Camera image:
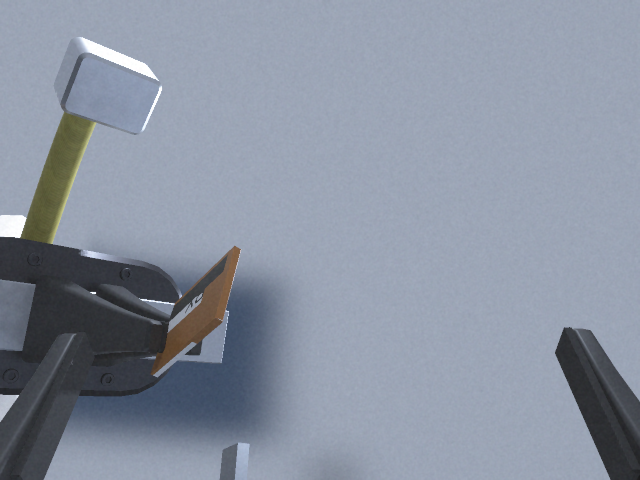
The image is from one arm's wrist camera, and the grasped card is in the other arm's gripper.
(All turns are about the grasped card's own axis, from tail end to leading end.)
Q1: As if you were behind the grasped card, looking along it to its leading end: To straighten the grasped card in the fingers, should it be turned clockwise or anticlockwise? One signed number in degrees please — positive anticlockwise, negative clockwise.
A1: -23
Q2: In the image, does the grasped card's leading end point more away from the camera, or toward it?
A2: Toward
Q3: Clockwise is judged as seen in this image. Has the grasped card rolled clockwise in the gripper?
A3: Yes
